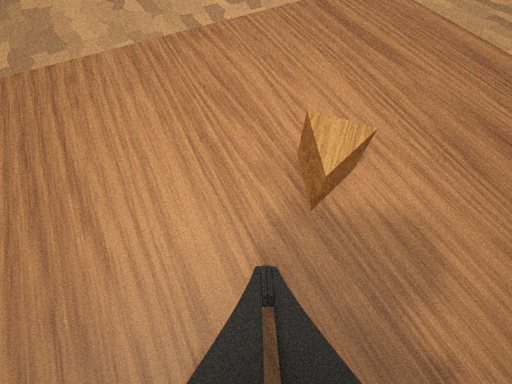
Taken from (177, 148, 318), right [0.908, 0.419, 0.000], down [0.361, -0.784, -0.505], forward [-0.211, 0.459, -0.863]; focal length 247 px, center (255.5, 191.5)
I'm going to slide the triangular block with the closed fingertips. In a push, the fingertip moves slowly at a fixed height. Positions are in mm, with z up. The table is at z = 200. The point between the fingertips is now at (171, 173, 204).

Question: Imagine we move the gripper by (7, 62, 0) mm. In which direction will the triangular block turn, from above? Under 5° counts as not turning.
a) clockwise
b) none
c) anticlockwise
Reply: c

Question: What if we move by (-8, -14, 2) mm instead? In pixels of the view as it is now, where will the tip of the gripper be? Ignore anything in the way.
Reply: (235, 291)

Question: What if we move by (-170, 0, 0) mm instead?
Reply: (3, 148)

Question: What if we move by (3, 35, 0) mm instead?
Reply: (298, 209)

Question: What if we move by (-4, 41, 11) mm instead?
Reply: (293, 183)
